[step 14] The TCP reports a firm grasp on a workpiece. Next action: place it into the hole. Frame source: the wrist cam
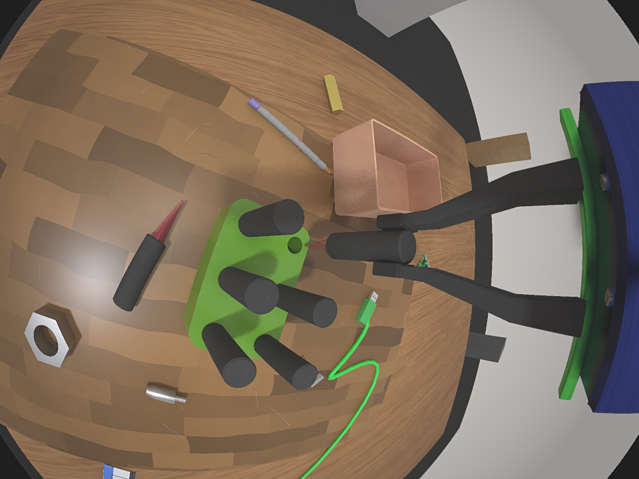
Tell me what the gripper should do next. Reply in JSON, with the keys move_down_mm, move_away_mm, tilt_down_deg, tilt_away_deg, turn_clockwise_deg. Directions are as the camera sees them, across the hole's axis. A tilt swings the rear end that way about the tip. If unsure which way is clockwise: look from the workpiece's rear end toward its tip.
{"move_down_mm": 0.0, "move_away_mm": -8.6, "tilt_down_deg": 0, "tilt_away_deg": 0, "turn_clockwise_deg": 0}
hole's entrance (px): x=295, y=245
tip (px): x=306, y=245
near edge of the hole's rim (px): x=287, y=245
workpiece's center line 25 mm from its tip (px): x=325, y=245
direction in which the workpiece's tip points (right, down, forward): [-0.61, 0.01, 0.79]
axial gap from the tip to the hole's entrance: 2.6 mm
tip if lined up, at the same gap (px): x=296, y=245
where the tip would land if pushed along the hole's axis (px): x=304, y=245
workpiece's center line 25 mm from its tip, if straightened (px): x=325, y=245
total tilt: 0°
